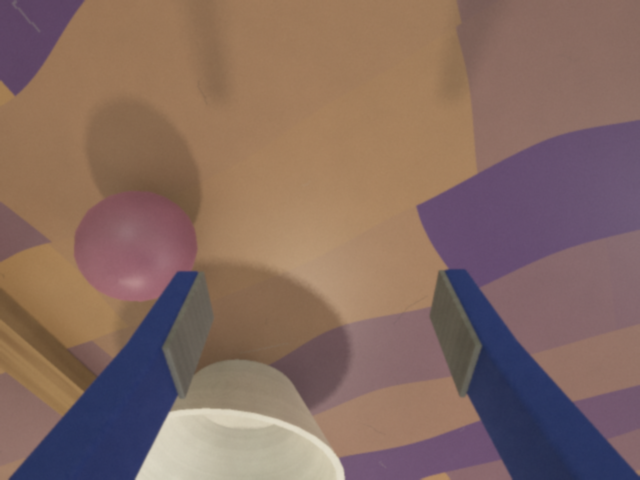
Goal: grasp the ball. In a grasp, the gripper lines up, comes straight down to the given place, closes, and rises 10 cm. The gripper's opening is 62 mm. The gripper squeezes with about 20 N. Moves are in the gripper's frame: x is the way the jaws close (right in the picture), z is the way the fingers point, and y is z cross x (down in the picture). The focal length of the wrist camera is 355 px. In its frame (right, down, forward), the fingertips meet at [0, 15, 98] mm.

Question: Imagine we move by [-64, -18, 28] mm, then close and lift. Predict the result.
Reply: It slips out as the fingers close.
